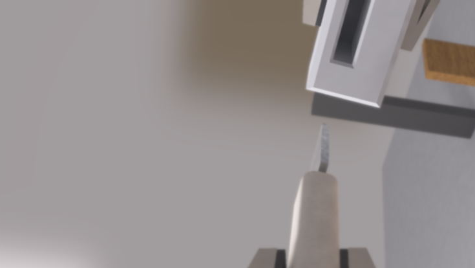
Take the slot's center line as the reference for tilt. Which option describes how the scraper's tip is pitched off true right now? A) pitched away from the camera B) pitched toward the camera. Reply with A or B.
A
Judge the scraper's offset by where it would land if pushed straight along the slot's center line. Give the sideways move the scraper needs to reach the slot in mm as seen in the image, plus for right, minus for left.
+8 mm
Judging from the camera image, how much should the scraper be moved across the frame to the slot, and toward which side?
8 mm toward the right
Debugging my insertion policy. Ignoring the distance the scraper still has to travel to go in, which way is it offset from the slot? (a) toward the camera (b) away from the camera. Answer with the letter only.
b
